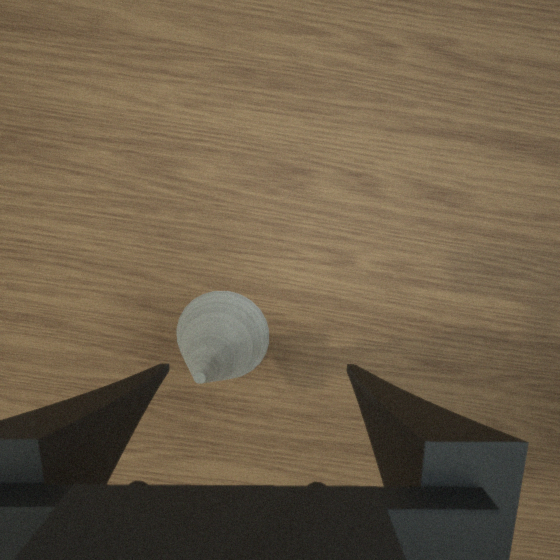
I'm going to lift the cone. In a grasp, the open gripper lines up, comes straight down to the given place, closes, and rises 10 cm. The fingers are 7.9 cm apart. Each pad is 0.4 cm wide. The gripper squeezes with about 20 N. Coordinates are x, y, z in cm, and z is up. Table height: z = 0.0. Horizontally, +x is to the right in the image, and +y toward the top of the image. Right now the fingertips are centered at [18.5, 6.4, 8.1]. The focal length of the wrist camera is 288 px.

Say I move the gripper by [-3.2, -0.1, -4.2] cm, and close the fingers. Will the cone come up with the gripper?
No

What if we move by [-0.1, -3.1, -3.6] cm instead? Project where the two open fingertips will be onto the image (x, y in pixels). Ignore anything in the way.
[193, 388] and [328, 389]

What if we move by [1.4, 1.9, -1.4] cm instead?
[206, 316] and [370, 317]

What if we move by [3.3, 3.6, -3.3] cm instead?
[249, 275] and [397, 276]

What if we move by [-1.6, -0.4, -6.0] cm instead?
[180, 329] and [301, 330]

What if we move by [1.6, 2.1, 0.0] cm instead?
[202, 321] and [384, 322]

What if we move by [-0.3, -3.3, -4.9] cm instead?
[197, 379] and [322, 379]

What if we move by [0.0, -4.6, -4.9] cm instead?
[203, 397] and [326, 398]
